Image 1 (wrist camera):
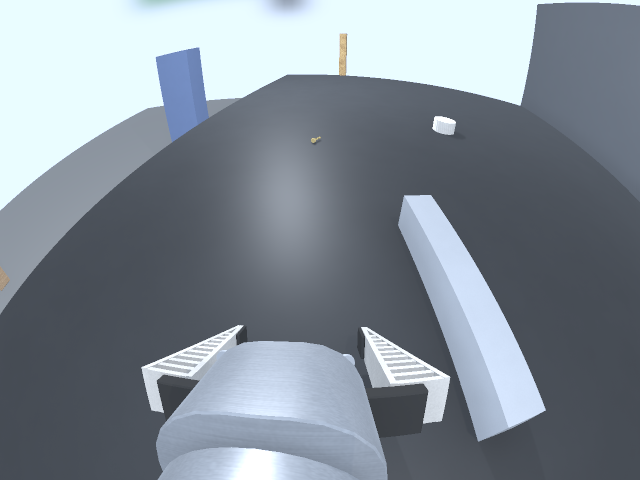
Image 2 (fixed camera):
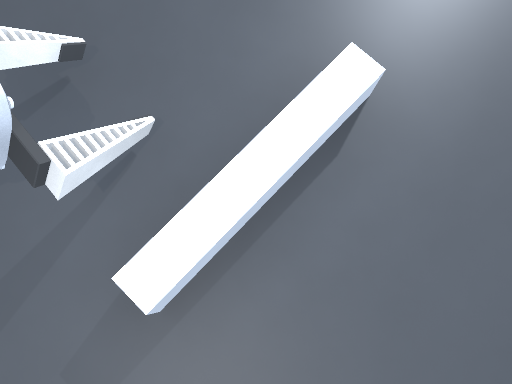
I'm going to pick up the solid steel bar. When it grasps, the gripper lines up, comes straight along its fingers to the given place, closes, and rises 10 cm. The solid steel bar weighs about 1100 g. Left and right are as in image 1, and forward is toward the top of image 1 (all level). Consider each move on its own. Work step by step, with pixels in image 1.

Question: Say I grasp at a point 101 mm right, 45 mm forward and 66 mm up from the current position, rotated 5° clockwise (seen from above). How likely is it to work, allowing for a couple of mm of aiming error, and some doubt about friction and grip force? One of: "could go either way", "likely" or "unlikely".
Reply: Open fingertips: (436, 184) and (526, 196)
Their height above the table: 79 mm
Way in: clear.
Between the pads: nothing. They close 57 mm to the side of it.
Answer: unlikely

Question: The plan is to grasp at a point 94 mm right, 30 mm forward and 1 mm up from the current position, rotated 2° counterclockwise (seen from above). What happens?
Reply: Open fingertips: (407, 293) and (486, 286)
Their height above the table: 13 mm
Way in: clear.
The fingers overlap it by 34 mm from their tips.
Width at the pads: 24 mm
Once gripped, the pads press on it head-on.
Weight: about 1100 g
Center of mass: (457, 293)
The pads can hold that.
Answer: It's held firmly, and lifts cleanly.

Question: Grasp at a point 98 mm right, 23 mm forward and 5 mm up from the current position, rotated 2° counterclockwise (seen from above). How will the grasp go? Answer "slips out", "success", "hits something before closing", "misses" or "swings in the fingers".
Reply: Open fingertips: (417, 297) and (497, 289)
Their height above the table: 18 mm
Way in: clear.
The fingers overlap it by 27 mm from their tips.
Width at the pads: 25 mm
Once gripped, the pads press on it head-on.
Weight: about 1100 g
Center of mass: (457, 293)
The pads can hold that.
Answer: success
